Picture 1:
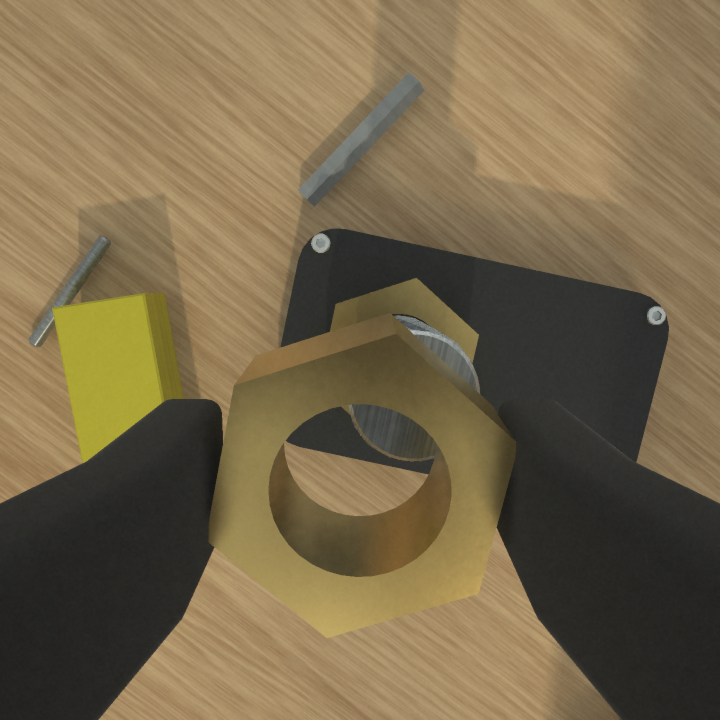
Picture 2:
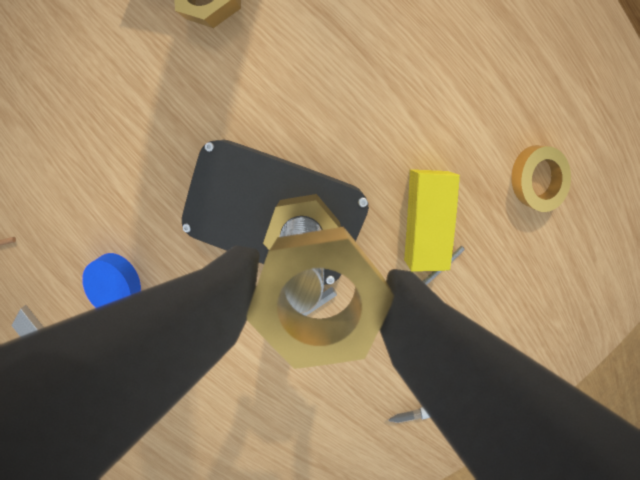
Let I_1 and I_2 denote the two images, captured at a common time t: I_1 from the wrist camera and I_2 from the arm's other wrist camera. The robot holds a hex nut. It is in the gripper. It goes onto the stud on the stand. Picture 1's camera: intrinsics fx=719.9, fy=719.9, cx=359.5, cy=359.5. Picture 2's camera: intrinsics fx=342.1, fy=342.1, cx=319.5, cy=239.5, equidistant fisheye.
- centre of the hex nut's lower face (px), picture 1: (360, 445)
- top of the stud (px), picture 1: (414, 397)
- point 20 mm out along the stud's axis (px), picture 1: (423, 417)
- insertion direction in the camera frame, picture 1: [0.01, -0.10, 1.00]
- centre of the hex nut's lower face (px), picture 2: (319, 285)
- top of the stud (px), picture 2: (292, 288)
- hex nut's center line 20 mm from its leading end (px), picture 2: (319, 308)
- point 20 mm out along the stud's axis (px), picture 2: (287, 315)
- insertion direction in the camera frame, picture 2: [0.01, -0.30, 0.95]
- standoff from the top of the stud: 8.5 mm
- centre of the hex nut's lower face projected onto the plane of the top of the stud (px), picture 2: (319, 276)
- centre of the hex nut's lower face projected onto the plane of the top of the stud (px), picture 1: (360, 434)

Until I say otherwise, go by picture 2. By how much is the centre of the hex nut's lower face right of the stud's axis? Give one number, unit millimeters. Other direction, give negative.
9.6

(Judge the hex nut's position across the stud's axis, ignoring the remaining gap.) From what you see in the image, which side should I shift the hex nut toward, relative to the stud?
The left

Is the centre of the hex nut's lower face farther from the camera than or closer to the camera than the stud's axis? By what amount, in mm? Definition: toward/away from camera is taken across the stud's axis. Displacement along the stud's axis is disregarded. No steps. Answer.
closer, 6.3 mm

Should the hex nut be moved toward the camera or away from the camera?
away from the camera

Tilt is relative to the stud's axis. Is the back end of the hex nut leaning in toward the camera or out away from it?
toward

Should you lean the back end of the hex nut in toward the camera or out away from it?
away
